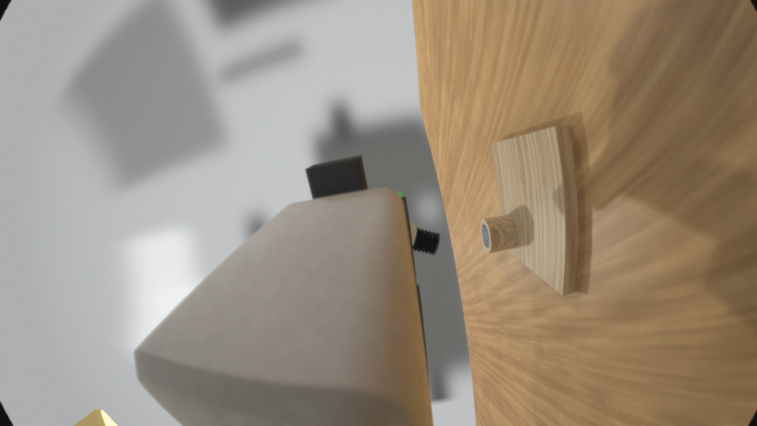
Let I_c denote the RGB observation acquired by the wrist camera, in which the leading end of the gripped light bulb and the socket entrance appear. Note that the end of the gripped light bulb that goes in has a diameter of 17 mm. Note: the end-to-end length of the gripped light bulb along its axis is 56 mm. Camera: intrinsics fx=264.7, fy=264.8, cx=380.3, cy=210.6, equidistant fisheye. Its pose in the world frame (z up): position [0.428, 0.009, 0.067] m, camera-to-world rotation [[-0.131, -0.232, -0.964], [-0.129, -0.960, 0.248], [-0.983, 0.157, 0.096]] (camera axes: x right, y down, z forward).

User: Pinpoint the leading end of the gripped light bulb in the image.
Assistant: (436, 244)

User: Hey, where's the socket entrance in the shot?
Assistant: (485, 236)

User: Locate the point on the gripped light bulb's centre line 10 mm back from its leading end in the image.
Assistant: (422, 241)

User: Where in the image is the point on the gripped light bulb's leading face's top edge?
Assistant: (438, 233)

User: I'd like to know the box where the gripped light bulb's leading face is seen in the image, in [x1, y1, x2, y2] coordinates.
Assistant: [432, 233, 439, 254]

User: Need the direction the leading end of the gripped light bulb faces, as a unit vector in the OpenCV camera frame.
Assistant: [0.97, 0.25, 0.00]

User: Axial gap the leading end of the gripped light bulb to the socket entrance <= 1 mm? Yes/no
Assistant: no

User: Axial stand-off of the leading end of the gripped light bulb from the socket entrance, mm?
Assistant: 36.1 mm

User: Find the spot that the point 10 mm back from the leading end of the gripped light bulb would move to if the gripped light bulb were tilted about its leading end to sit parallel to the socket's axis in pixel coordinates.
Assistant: (422, 246)

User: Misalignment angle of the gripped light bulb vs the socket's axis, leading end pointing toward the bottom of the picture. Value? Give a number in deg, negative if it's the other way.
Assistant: 23

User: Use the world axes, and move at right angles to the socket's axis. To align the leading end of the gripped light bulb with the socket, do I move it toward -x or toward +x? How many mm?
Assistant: Hard to tell from this view: probably between 0.0 mm and 11.0 mm +x. I'd look again from closer, or from another side.

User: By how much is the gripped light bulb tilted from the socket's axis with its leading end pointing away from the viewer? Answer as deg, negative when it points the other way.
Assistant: 10

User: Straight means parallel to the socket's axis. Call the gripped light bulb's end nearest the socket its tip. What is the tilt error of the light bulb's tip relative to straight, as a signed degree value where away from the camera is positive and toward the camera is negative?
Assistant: +10°

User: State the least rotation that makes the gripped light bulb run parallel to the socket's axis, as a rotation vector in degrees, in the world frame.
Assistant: [22, -11, 0]

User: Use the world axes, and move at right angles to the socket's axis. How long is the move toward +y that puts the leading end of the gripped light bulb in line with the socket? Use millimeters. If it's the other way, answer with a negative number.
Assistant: -0.5

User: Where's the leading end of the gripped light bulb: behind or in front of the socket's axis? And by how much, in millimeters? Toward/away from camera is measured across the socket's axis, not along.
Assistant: Hard to tell from this view: somewhere between 6.0 mm in front and 6.0 mm behind. I'd look again from closer, or from another side.
